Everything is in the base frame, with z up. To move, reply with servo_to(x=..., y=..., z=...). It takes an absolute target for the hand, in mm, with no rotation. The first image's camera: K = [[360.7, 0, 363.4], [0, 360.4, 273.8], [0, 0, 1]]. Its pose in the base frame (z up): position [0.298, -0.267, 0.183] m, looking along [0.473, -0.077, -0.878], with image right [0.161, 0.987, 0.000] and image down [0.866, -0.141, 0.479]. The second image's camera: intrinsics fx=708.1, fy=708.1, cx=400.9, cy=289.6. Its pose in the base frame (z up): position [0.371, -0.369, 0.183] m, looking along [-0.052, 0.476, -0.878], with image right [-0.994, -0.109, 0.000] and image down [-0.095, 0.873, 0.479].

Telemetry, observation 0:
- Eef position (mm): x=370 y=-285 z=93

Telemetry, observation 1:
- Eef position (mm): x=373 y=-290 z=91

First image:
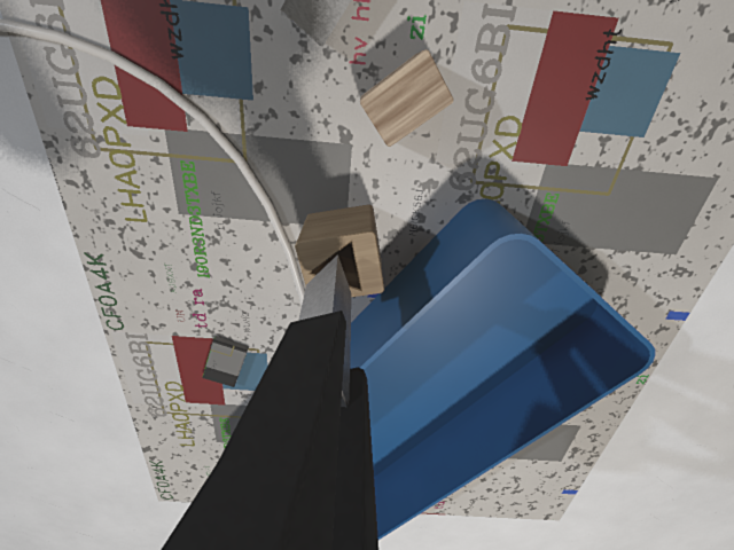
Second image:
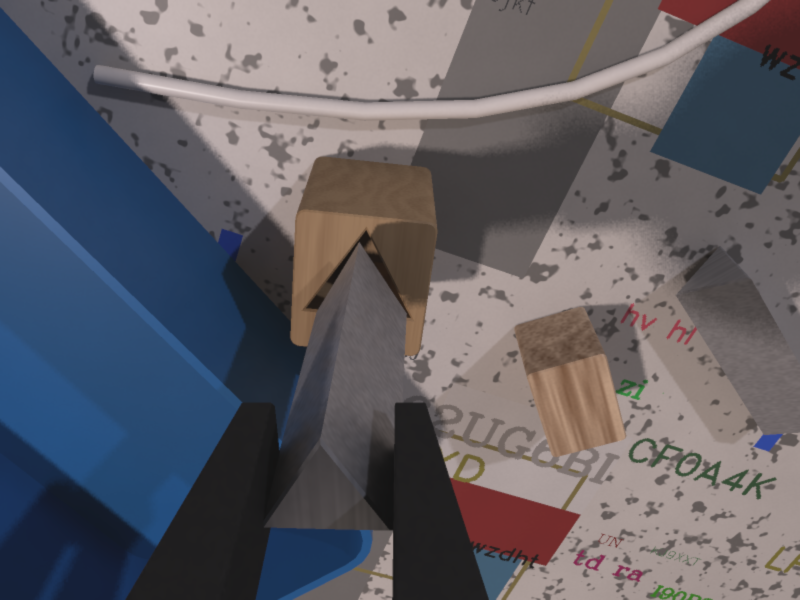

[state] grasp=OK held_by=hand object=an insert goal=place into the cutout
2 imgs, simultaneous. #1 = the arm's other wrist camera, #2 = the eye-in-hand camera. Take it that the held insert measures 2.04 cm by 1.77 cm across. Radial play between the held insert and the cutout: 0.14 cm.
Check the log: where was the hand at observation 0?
x=370 y=-285 z=93
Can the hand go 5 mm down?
servo_to(x=373, y=-290, z=86)
